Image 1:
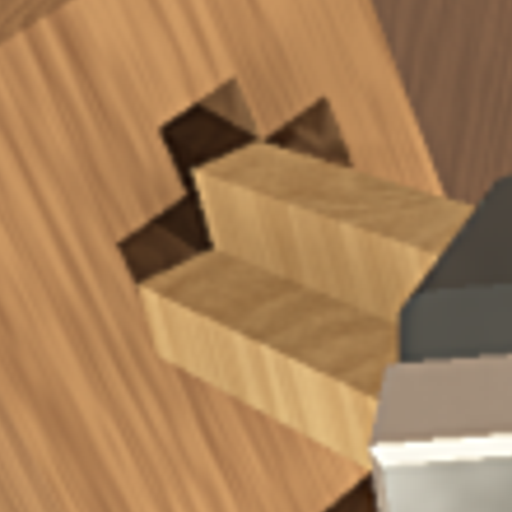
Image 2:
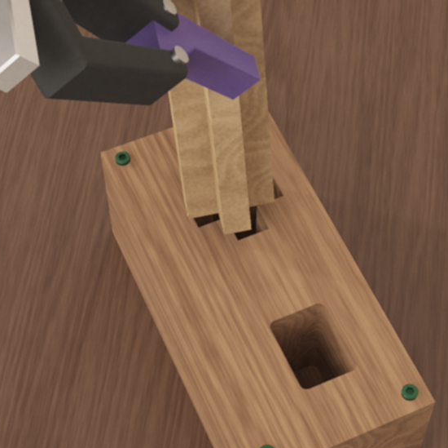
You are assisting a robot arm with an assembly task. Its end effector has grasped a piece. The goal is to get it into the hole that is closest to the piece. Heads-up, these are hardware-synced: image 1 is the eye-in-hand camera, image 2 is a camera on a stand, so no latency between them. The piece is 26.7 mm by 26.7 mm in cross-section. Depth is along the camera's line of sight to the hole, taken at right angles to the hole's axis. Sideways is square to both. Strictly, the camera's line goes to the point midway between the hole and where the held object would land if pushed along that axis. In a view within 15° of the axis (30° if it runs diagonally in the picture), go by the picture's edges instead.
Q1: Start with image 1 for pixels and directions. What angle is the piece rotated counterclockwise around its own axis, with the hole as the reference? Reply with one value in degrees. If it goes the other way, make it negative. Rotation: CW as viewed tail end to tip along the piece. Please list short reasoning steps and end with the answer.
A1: Across its tip, its midline runs from (226, 155) to (285, 376)
Matched to the hole, that would run from (204, 168) to (306, 362)
So it's rolled about 12° clockwise
=> -12

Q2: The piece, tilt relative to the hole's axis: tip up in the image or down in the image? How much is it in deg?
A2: 5° down

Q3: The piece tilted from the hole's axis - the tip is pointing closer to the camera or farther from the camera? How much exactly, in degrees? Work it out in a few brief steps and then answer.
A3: If it were straight, the piece would be seen about 39° from end-on
It's seen about 30° from end-on
Its tail end leans 39 - 30 = 9° closer to the camera, so its tip points farther from the camera
=> 9° farther

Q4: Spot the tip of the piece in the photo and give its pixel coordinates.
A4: (256, 267)

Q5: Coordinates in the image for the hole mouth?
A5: (240, 202)

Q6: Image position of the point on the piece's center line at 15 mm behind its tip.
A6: (320, 294)

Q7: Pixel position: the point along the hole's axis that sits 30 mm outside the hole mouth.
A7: (391, 297)

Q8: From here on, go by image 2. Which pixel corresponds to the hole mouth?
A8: (234, 198)

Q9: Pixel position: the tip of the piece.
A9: (229, 200)

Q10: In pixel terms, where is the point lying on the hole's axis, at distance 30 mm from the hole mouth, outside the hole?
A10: (234, 142)

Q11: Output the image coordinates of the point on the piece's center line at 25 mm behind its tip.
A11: (222, 141)

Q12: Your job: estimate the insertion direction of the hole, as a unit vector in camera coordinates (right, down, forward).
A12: [-0.04, 0.53, 0.85]

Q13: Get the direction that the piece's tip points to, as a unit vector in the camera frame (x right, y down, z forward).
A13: [0.04, 0.67, 0.74]

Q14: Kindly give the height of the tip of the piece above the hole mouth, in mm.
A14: 6.4

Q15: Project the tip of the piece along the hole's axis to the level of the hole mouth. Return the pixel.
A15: (229, 212)

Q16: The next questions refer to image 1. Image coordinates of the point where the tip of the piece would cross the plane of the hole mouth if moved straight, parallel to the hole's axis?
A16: (226, 247)

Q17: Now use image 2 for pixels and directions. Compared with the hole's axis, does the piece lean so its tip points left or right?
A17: Right

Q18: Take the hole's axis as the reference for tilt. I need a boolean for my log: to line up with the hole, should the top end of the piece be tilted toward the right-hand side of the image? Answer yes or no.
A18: yes
